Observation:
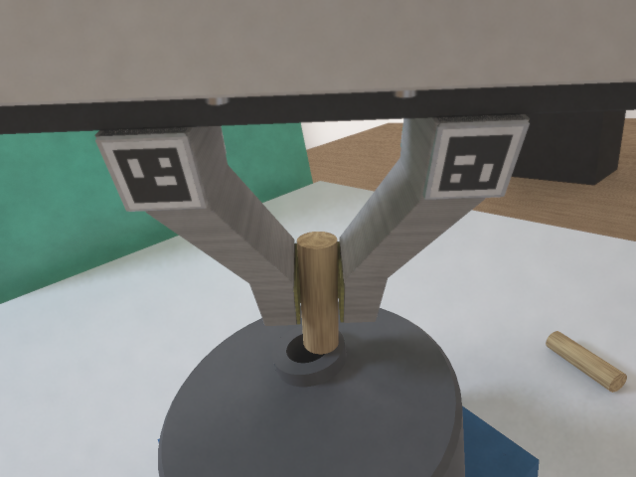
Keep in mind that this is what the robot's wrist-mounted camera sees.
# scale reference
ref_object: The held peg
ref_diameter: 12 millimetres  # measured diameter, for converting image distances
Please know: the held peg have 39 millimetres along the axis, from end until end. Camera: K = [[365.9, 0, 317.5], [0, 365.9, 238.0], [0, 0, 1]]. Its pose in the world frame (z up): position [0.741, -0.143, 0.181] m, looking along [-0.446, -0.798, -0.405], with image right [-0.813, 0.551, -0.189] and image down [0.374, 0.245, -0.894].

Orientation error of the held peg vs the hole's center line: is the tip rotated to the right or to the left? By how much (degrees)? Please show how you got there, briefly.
Tip at (321, 341)
30 mm back along its center line: (318, 265)
If it were straight, that would be at (303, 265)
The difference has a component of 14.6 px to the right
At about 3.24 px/mm, that's 14.6 / 3.24 = 4.5 mm
Its rear end leans asin(4.5 / 30) = 9° that way, so its tip points to the left
Final answer: 9° left
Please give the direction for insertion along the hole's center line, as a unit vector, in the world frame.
[0.00, 0.00, -1.00]
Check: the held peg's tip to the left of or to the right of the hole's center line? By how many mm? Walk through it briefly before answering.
Tip at (321, 341), hole at (308, 346)
Gap along the axis ≈ 1.5 mm
Pushed straight in, it lands at (321, 345)
Its miss has a component of 13.9 px to the right
Scale that way ≈ 2.91 px/mm
Offset = 13.9 / 2.91 = 4.8 mm
Final answer: 4.8 mm right
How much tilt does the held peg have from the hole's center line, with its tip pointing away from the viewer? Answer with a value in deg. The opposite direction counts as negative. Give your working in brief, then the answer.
If it were straight, the held peg would be seen about 51° from end-on
It's seen about 49° from end-on
Its rear end leans 51 - 49 = 2° toward the viewer, so its tip points away from the viewer
Final answer: 2
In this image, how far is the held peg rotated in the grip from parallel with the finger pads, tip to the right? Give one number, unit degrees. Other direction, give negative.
0
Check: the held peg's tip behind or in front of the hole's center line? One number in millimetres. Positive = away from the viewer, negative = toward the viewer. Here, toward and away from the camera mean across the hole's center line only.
-1.0
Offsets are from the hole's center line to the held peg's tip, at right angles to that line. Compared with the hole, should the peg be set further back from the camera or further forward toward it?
Further back
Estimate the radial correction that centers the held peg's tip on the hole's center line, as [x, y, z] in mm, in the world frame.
[3.9, -2.9, 0.0]
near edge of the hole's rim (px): (311, 361)
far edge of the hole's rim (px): (305, 333)
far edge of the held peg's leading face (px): (318, 330)
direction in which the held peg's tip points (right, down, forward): [0.03, 0.90, 0.43]
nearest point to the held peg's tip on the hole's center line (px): (307, 343)
